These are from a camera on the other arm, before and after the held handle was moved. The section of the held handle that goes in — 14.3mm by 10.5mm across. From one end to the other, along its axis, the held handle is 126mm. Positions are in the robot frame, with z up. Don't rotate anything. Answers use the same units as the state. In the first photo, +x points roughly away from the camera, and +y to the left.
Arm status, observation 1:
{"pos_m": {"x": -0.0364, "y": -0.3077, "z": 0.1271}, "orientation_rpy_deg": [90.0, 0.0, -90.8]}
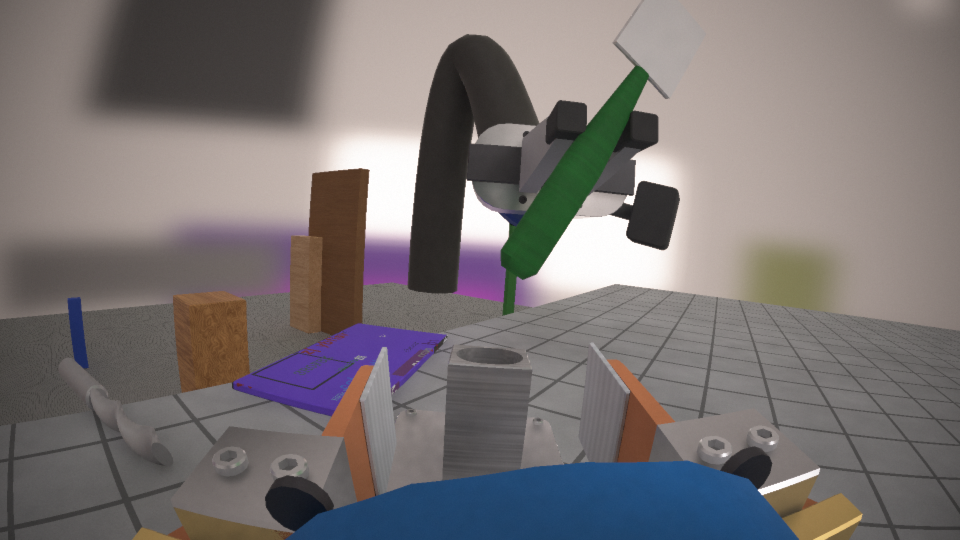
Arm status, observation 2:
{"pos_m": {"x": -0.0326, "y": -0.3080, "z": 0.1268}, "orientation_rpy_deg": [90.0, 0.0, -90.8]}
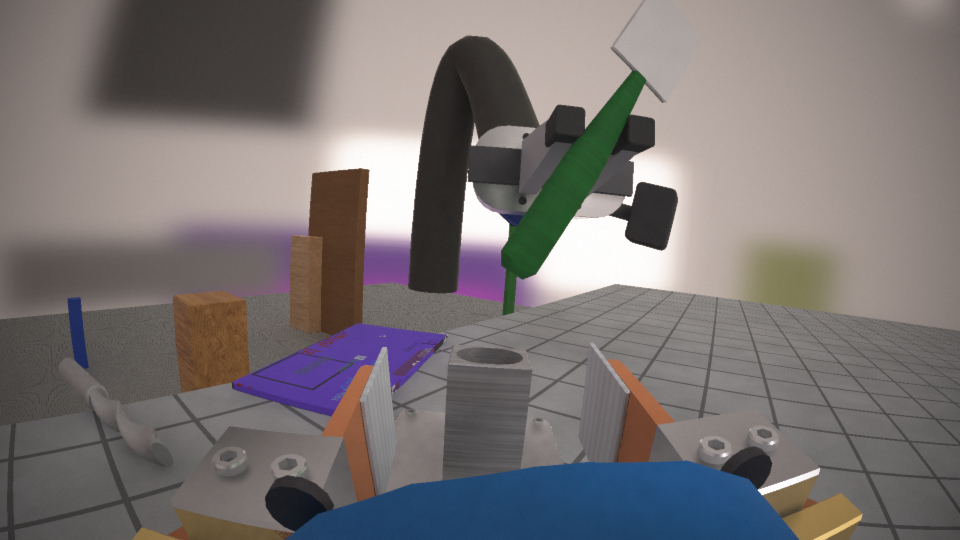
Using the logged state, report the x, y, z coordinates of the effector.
{"x": -0.0326, "y": -0.3080, "z": 0.1268}
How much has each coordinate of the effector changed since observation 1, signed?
{"x": 0.0038, "y": -0.0003, "z": -0.0003}
